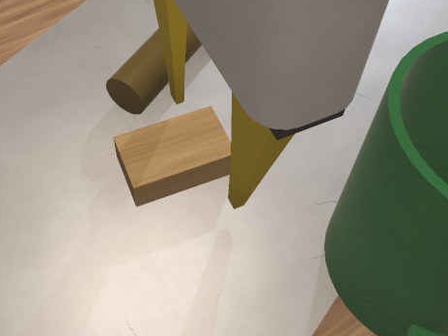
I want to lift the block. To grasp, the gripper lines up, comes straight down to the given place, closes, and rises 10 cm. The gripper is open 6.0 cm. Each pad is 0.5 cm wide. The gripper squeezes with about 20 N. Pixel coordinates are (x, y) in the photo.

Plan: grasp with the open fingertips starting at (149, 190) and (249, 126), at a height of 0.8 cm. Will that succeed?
No
